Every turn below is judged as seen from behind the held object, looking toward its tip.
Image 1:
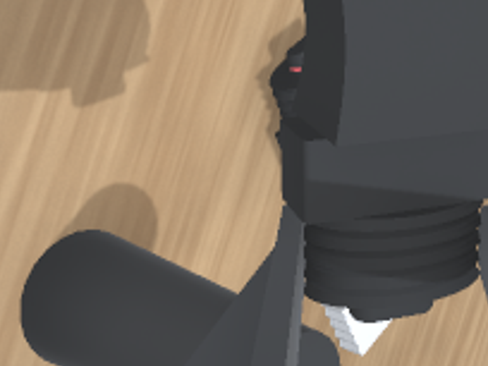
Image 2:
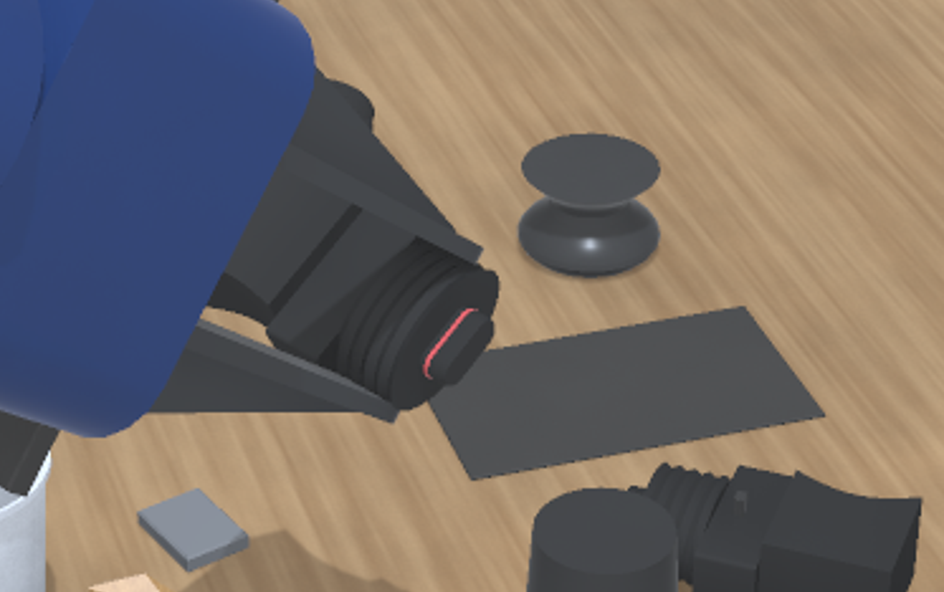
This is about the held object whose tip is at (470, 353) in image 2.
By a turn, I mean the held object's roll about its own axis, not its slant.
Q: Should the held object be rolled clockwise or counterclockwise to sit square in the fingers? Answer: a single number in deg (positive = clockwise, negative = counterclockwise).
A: 21
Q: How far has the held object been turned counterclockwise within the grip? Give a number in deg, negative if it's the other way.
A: 21
